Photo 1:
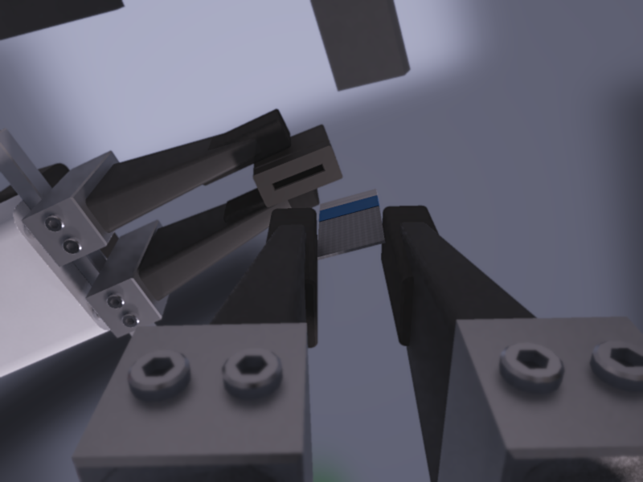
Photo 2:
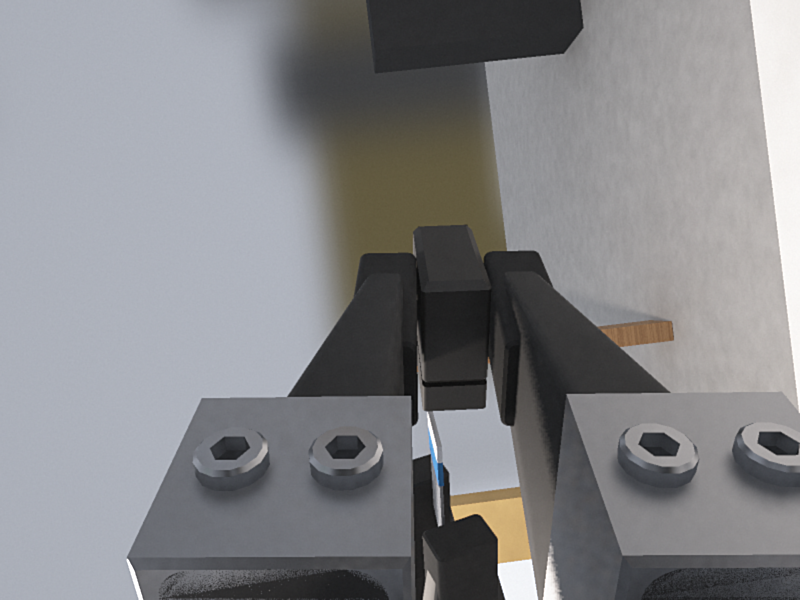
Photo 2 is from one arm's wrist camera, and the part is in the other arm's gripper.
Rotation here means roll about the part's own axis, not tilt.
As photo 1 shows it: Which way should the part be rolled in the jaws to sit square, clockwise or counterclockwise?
Clockwise
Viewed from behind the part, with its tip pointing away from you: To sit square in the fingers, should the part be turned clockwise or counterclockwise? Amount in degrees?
Clockwise, 16 degrees
